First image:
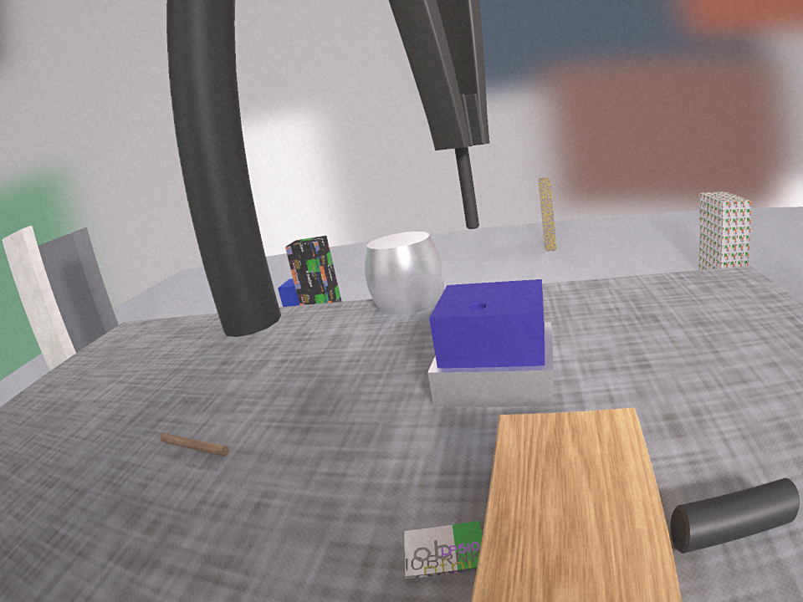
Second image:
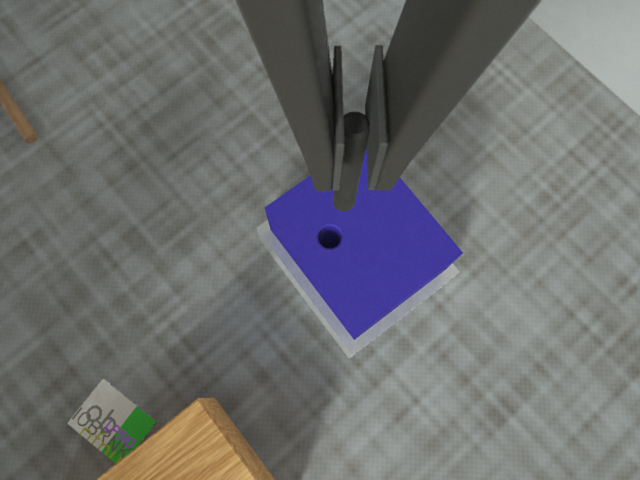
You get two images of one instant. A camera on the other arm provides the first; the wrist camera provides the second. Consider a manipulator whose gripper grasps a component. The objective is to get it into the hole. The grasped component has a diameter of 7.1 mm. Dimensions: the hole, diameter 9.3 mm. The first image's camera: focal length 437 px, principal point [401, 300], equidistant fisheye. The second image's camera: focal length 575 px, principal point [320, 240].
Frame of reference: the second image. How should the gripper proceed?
Move the component 3.4 mm to the left. Then guide it straight in.
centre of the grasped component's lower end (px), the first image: [473, 228]
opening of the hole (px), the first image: [477, 305]
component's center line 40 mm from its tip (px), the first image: [462, 153]
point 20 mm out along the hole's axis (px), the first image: [473, 272]
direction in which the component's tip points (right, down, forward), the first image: [0.17, 0.92, 0.35]
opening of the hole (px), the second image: [329, 236]
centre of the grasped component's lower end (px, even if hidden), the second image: [343, 201]
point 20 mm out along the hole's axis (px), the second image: [331, 222]
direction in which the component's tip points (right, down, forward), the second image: [-0.01, 0.26, 0.97]
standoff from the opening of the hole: 44.0 mm
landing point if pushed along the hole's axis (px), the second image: [338, 238]
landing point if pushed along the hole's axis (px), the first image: [482, 304]
